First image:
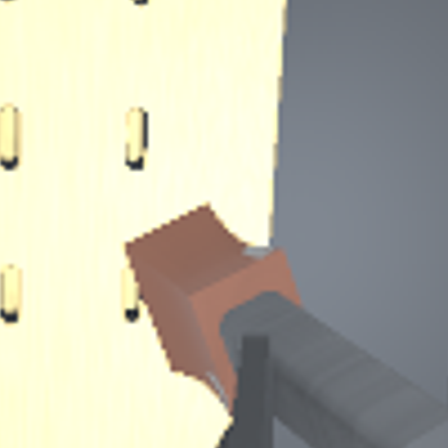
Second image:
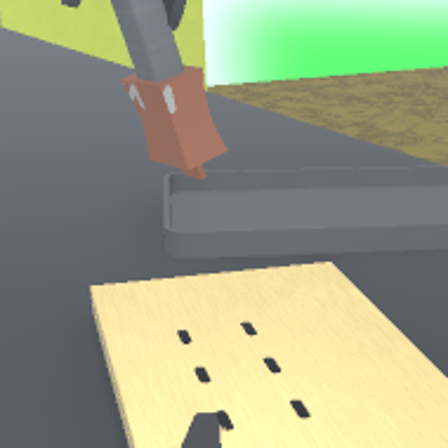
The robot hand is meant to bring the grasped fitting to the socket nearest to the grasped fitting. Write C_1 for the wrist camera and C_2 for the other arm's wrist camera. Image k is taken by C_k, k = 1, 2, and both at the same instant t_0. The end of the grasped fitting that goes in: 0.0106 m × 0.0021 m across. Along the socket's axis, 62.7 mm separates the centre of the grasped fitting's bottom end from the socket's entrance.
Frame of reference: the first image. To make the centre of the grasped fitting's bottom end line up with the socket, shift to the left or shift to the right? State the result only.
Right
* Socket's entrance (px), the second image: (202, 374)

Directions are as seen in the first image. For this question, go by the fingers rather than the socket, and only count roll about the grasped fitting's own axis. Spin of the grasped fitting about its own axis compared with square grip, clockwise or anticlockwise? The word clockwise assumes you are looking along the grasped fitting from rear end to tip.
Anticlockwise
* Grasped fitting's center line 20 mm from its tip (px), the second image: (171, 107)
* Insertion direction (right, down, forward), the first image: [-0.23, -0.38, 0.89]

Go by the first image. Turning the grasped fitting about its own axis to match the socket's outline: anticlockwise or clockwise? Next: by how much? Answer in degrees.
Clockwise, 22 degrees

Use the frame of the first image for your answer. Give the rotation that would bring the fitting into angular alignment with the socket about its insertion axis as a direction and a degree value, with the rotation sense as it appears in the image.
clockwise 22 deg
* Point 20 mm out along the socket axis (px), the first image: (150, 171)

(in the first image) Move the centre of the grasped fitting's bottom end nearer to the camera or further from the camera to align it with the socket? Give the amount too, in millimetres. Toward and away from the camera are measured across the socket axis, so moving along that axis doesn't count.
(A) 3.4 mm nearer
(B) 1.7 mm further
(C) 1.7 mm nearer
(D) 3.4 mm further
C
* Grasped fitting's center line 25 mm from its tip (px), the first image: (247, 332)
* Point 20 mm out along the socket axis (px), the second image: (198, 316)
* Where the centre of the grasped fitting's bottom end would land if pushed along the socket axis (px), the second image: (207, 370)
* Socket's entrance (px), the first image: (136, 139)

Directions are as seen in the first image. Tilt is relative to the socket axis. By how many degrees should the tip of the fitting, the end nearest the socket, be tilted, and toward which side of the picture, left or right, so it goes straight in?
15° to the right

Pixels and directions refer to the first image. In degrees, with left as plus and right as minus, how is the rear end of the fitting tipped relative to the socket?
-15°
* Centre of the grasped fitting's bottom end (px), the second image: (194, 175)
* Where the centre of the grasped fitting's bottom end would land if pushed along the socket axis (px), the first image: (125, 153)

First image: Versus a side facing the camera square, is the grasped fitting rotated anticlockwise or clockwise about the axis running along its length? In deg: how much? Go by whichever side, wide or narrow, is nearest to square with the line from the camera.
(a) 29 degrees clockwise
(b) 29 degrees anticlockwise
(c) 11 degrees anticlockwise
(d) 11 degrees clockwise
a
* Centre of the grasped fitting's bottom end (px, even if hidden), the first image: (171, 275)
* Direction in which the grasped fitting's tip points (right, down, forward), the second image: [0.20, 0.78, 0.59]
